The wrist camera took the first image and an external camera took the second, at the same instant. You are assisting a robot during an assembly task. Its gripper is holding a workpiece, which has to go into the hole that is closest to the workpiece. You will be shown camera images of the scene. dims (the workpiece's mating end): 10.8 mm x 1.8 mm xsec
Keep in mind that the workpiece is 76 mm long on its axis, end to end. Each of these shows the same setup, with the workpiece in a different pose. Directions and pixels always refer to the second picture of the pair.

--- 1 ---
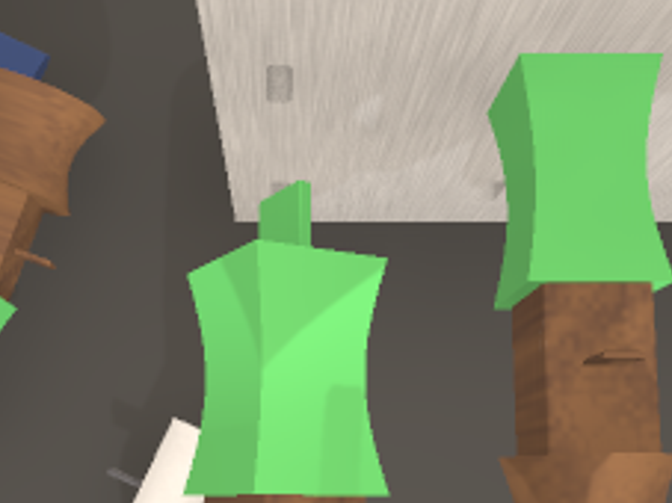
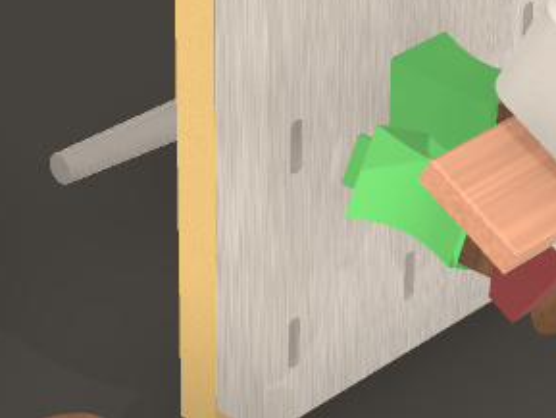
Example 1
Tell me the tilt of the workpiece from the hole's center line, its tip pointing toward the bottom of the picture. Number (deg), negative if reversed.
0.5
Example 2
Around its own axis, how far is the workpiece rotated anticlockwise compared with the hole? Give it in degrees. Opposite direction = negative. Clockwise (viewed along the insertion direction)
-28.0
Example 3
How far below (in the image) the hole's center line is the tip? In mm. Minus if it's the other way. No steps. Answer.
-2.8
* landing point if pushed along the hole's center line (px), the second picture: [298, 132]

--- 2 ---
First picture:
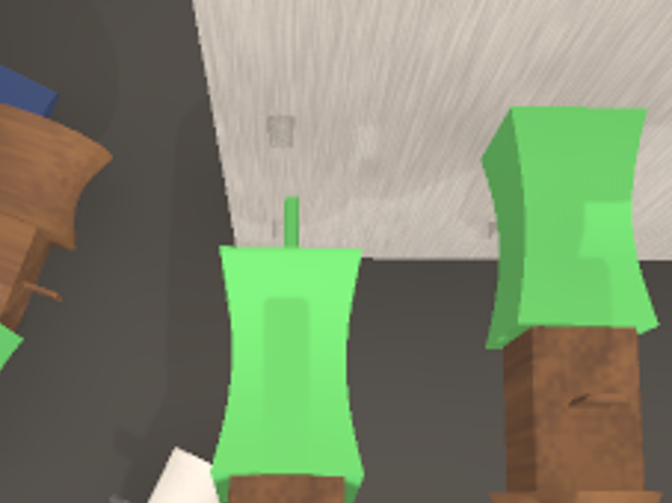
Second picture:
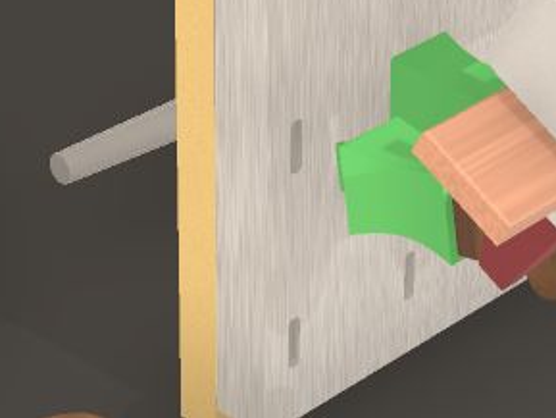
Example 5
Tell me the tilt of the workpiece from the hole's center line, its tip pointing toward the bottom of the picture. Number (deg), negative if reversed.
7.5
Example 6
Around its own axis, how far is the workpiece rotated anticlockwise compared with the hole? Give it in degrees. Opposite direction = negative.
0.0
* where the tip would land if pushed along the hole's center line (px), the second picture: [301, 146]

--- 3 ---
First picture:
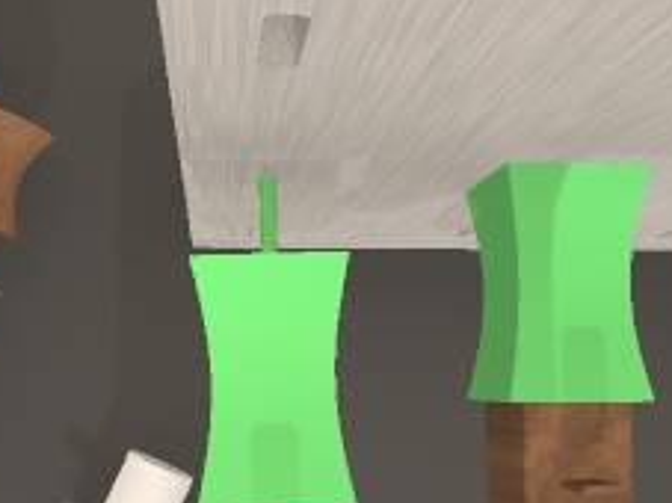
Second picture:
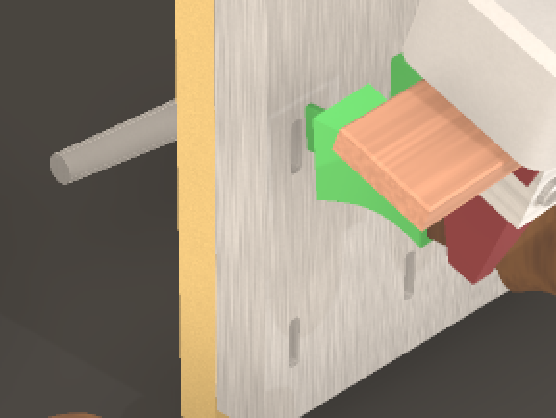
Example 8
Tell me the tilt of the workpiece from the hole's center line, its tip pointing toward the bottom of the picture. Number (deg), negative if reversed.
1.3
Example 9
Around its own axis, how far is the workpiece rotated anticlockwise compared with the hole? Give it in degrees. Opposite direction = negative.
4.0
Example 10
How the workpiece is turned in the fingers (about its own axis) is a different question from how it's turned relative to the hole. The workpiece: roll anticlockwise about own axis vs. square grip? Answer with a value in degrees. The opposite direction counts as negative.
0.0
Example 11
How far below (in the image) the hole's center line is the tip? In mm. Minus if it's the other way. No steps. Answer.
-4.8
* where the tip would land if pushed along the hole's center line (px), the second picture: [301, 122]

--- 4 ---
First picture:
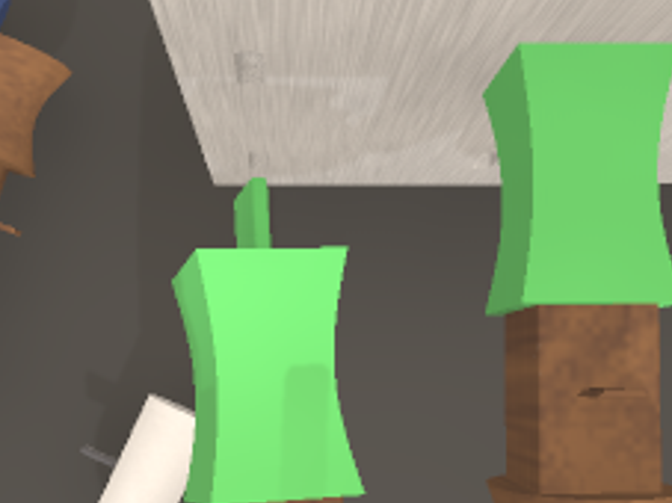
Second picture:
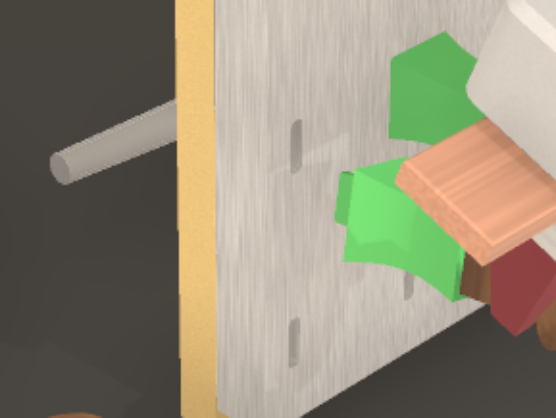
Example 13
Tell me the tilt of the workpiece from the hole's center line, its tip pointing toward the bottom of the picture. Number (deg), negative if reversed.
5.5
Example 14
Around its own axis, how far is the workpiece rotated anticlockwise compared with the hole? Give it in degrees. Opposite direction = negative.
-14.1
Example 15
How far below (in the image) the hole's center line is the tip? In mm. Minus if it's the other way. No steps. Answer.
5.1
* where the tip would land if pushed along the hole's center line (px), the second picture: [295, 173]

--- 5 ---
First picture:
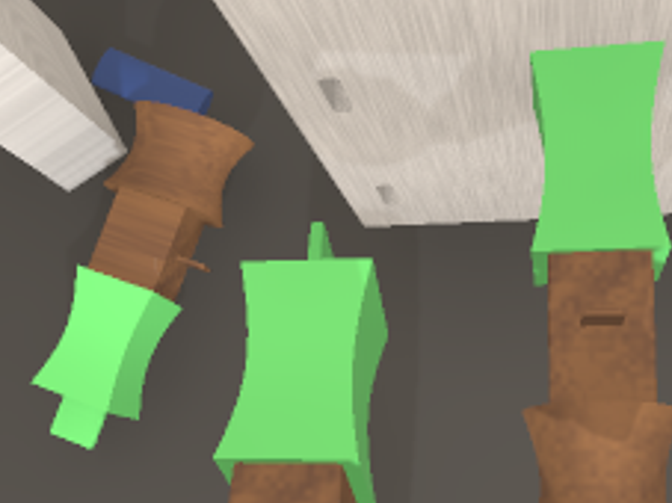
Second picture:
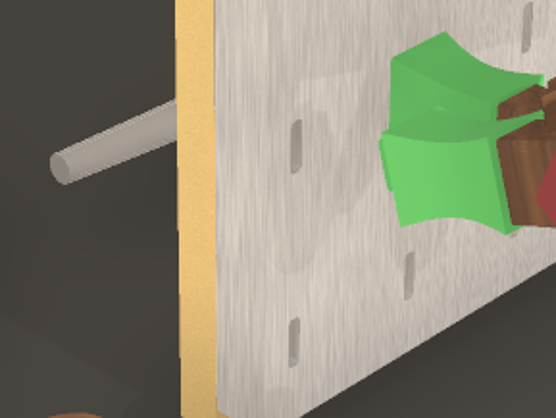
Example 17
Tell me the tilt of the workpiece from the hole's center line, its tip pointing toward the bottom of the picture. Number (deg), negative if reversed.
16.1
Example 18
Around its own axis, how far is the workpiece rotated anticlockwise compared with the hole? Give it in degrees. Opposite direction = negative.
-2.7
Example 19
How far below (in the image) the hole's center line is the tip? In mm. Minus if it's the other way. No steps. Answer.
-4.5
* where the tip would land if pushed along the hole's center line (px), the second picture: [296, 122]

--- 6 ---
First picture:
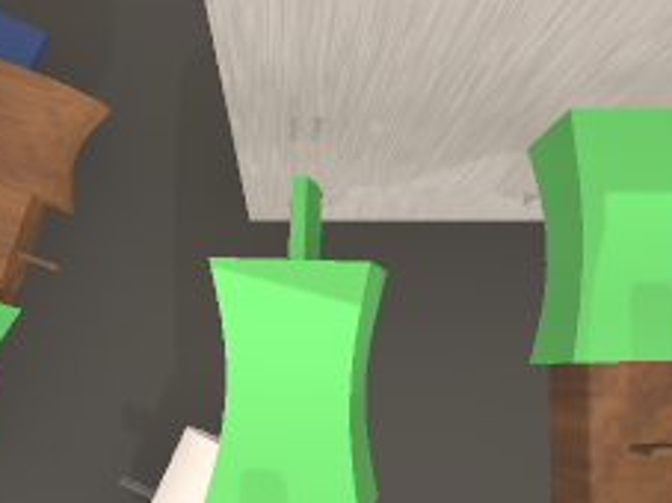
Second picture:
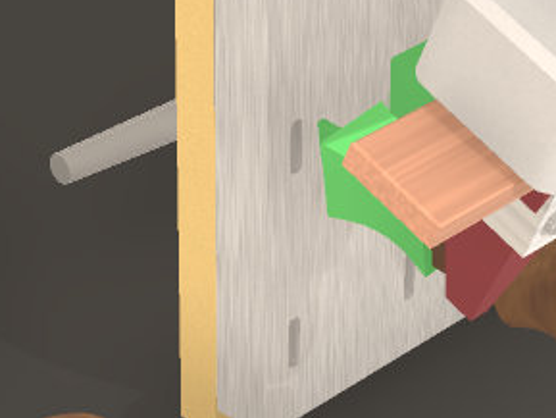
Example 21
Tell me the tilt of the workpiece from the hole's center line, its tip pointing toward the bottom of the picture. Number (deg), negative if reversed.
-4.3
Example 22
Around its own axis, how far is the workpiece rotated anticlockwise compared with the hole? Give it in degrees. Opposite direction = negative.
10.9
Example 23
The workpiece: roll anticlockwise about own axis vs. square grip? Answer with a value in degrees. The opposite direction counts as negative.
10.9
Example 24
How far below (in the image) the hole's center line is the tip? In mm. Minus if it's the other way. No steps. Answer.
-3.5
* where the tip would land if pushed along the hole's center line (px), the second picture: [297, 127]
